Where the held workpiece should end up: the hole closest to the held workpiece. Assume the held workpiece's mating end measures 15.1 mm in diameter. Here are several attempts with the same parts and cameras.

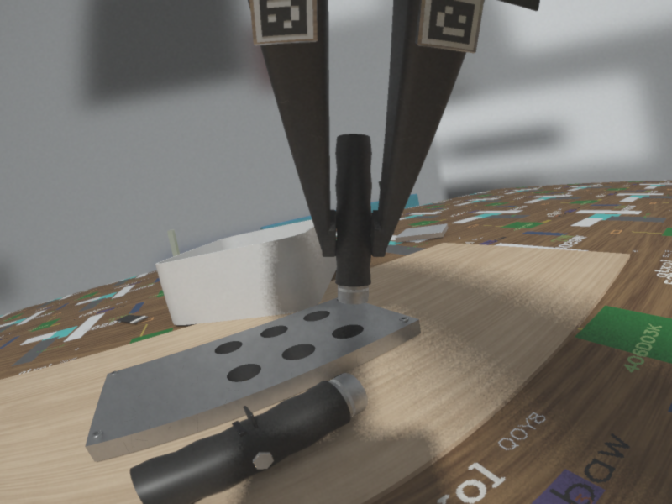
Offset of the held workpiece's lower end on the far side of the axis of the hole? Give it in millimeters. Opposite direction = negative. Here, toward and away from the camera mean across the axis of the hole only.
0.2
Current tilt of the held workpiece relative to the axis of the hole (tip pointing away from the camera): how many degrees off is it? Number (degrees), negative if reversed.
-2
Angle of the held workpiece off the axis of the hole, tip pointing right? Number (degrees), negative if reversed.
-11

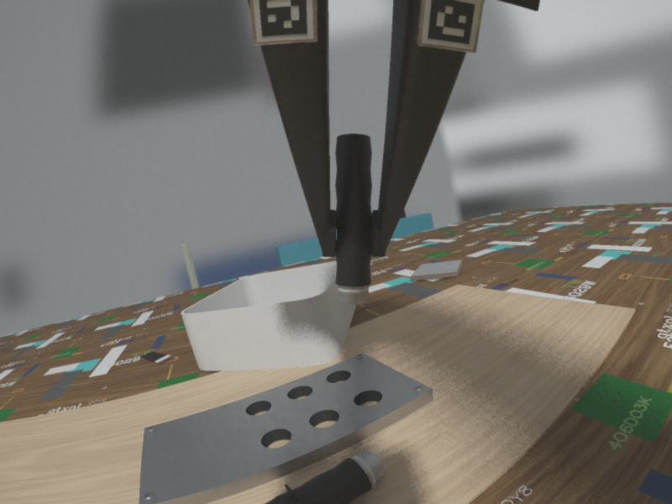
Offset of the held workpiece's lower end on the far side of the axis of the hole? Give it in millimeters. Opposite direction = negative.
-3.6
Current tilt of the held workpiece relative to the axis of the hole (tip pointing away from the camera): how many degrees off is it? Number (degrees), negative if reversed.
0
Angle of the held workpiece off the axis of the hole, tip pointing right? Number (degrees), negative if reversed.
-11
